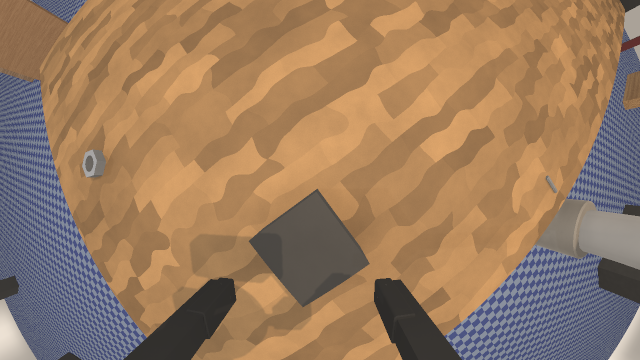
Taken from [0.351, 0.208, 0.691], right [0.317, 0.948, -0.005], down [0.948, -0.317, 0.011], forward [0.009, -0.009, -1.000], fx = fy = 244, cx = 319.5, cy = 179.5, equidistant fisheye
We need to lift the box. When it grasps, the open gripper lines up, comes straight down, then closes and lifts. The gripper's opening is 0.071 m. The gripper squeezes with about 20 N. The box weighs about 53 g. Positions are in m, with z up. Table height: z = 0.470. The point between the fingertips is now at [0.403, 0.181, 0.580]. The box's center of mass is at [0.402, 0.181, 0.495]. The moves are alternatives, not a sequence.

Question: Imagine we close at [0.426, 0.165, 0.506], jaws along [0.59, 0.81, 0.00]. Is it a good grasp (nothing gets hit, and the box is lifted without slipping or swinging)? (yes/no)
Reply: no

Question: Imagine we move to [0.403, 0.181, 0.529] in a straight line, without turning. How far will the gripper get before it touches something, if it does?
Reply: All the way

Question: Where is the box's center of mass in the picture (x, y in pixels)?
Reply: [310, 244]

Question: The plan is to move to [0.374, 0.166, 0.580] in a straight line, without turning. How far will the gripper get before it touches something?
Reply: All the way

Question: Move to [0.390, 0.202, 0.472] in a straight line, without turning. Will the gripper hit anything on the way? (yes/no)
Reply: yes

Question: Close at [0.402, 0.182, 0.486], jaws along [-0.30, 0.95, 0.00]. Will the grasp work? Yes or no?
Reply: Yes

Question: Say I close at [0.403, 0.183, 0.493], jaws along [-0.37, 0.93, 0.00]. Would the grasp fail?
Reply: No.

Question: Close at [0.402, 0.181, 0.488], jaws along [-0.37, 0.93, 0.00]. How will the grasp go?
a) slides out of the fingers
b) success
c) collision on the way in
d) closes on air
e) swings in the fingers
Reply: b

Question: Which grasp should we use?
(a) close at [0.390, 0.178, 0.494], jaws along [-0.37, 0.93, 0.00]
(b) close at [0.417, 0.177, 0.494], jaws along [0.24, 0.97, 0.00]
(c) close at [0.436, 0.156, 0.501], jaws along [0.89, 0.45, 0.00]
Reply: (a)

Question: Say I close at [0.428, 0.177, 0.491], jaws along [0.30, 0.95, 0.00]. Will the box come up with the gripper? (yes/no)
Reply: no

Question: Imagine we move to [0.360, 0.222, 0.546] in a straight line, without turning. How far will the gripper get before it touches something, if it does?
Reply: All the way

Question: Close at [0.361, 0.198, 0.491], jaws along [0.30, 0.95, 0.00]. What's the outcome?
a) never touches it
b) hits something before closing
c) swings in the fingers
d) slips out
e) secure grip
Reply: d

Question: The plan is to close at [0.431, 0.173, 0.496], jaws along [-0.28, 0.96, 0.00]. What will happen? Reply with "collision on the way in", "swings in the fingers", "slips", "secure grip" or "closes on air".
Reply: collision on the way in
